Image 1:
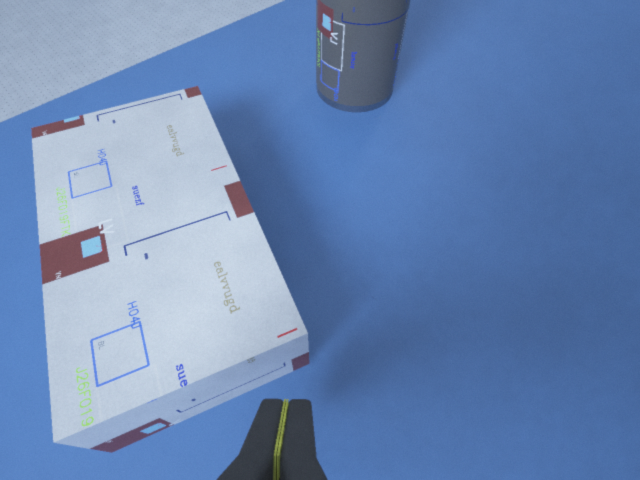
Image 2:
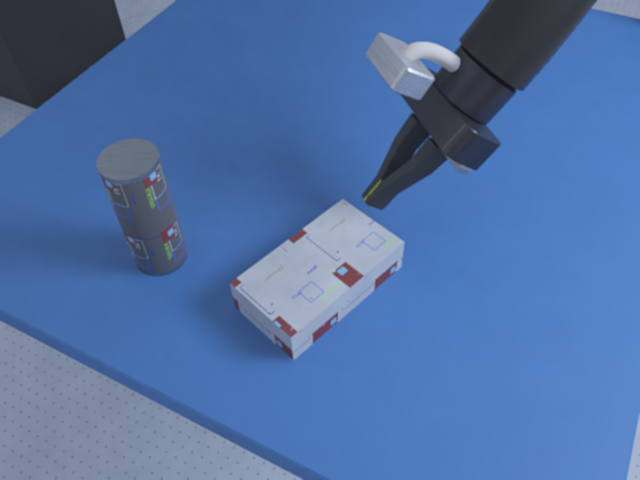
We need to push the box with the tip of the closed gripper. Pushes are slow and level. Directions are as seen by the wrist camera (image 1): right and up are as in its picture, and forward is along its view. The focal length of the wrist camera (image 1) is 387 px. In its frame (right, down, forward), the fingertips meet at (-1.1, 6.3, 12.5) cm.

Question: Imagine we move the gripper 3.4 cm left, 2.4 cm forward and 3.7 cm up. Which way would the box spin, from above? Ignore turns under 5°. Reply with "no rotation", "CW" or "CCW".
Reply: no rotation
